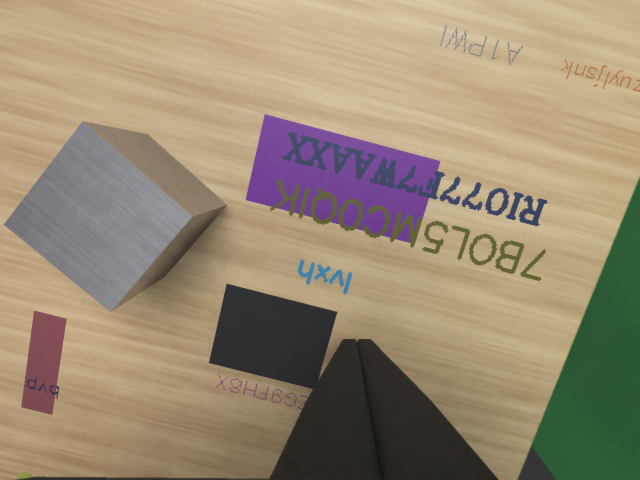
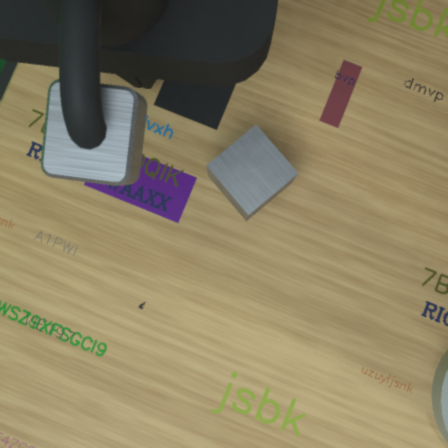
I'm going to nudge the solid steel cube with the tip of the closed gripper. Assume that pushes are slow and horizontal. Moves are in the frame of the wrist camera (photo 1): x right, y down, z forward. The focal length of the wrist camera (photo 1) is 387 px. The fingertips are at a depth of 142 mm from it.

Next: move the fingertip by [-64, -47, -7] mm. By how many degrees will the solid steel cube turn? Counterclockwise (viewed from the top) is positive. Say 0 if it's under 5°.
0

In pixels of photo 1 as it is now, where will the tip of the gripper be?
[175, 228]

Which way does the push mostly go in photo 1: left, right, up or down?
left

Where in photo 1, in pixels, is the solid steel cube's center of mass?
[131, 213]

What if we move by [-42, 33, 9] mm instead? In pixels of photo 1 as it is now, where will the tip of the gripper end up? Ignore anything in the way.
[248, 432]

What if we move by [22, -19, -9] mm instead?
[421, 309]

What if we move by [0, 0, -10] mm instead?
[359, 364]
